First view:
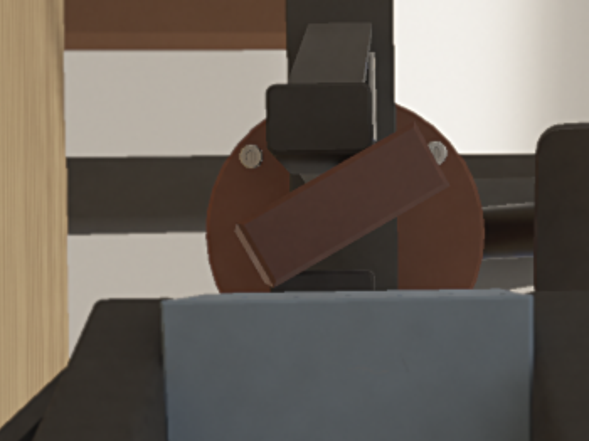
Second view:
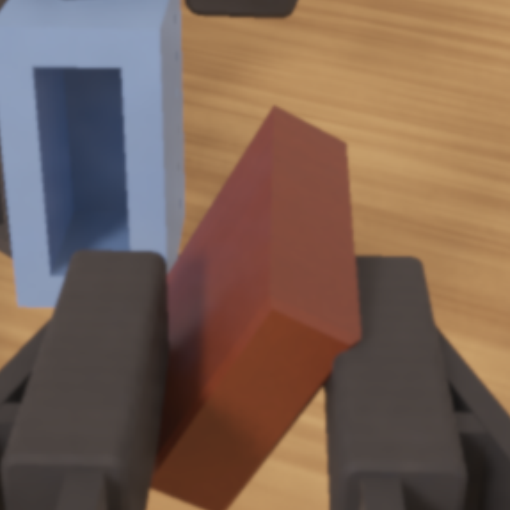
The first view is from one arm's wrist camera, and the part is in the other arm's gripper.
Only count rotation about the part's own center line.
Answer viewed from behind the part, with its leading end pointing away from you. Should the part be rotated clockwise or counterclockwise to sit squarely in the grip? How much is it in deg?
counterclockwise, 29°
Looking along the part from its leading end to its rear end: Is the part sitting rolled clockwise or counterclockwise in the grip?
counterclockwise
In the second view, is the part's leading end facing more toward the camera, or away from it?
away
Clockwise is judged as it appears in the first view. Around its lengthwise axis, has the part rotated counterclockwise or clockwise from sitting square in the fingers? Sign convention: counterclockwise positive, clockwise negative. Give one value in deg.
29
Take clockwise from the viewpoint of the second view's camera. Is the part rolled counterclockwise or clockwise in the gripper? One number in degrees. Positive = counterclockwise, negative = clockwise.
-29
